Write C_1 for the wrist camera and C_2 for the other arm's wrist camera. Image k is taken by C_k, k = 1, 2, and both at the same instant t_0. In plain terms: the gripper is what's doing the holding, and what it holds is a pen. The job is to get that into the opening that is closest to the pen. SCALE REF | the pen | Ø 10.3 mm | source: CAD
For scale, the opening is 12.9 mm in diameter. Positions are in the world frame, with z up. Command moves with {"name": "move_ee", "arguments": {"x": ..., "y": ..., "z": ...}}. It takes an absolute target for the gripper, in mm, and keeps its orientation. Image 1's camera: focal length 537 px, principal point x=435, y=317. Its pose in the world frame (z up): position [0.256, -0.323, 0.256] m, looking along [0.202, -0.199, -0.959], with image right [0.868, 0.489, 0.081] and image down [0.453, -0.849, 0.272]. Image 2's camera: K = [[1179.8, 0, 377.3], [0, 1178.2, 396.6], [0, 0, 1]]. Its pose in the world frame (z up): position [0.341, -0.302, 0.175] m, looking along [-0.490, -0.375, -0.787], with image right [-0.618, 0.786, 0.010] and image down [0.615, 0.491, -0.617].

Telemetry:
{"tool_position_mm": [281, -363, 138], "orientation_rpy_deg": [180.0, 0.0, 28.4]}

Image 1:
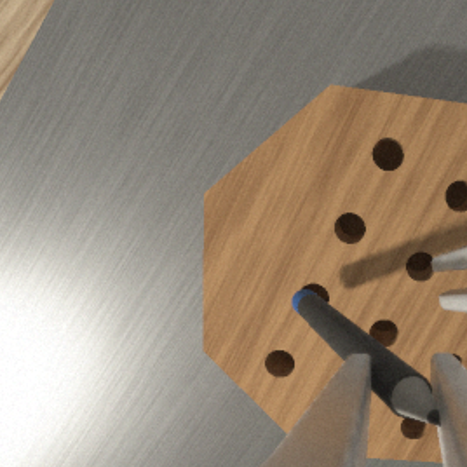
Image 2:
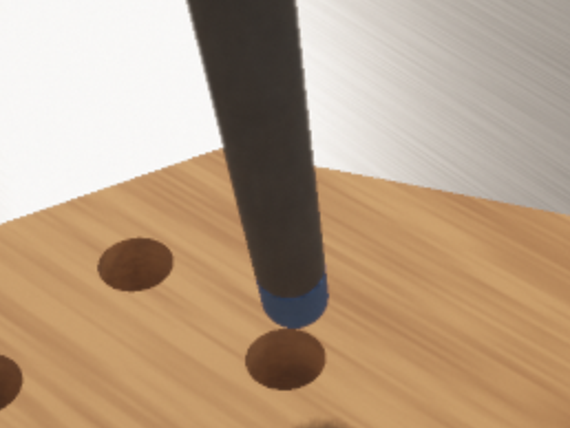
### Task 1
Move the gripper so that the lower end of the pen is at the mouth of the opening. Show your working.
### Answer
Now at [281, -363, 138]
Move by [3, 0, -12]
x: 281 + 3 = 284
y: -363 + 0 = -363
z: 138 - 12 = 126
=> {"name": "move_ee", "arguments": {"x": 284, "y": -363, "z": 126}}
